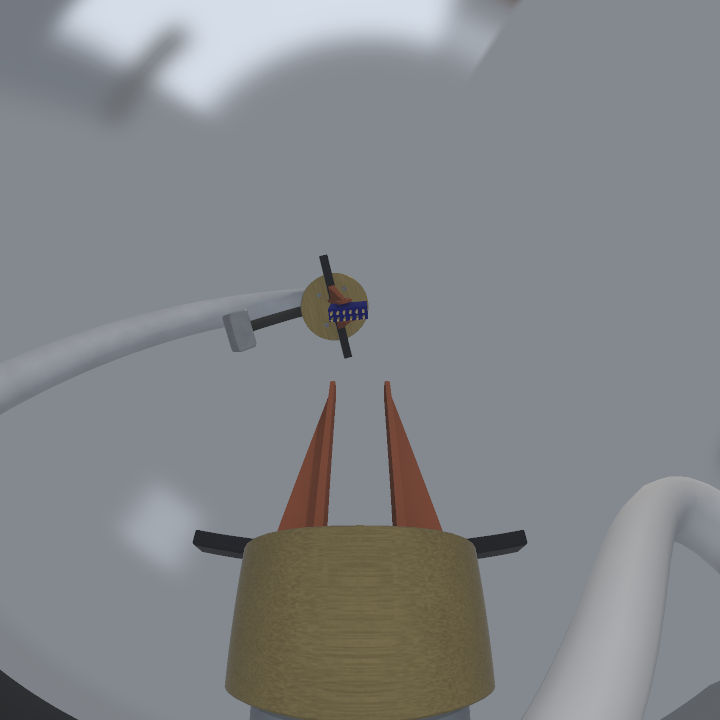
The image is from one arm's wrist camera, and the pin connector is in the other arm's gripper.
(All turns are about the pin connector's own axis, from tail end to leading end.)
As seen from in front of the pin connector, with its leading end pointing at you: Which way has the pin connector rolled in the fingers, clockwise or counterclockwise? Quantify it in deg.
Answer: Clockwise, 8°
